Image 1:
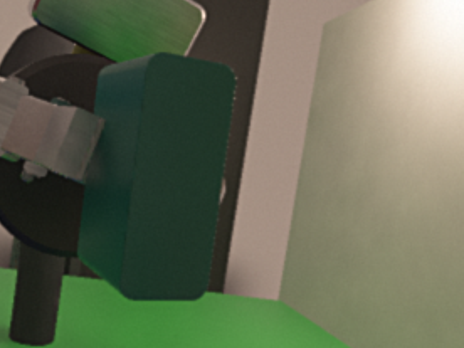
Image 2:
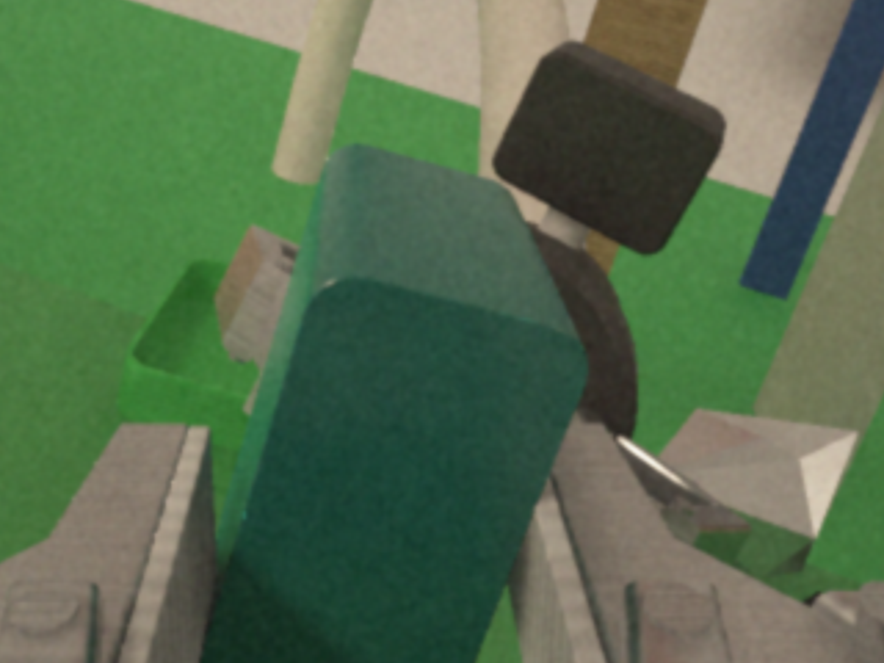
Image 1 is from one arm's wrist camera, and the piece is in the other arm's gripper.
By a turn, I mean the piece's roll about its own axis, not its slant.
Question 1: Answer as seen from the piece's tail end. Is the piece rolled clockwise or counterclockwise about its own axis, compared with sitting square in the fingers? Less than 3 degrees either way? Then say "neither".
clockwise

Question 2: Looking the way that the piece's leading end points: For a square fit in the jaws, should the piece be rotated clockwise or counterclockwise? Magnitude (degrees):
counterclockwise, 16 degrees

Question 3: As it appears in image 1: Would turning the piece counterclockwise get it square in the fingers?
no
